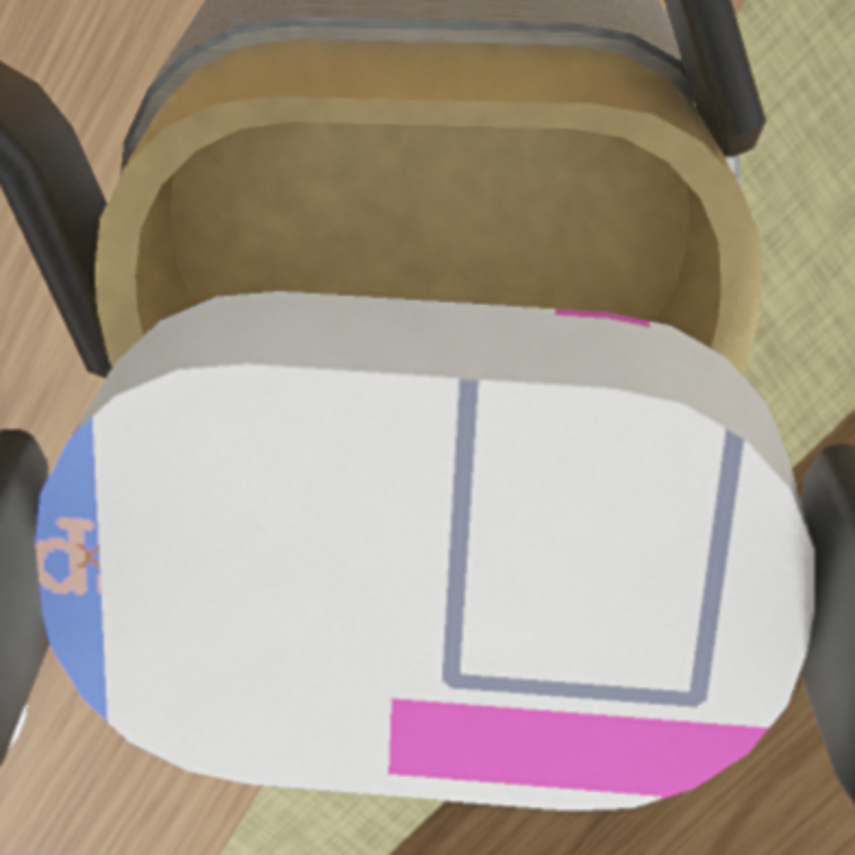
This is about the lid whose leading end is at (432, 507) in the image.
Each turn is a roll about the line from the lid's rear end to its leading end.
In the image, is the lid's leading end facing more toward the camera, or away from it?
Away
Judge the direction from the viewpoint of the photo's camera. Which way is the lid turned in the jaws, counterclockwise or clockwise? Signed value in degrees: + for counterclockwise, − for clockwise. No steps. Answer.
-2
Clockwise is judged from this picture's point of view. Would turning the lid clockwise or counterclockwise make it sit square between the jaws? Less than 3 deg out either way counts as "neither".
neither
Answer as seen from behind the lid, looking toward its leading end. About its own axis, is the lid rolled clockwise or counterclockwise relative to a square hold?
Clockwise
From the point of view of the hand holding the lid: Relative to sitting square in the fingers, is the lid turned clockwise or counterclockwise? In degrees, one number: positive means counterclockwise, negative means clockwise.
-2
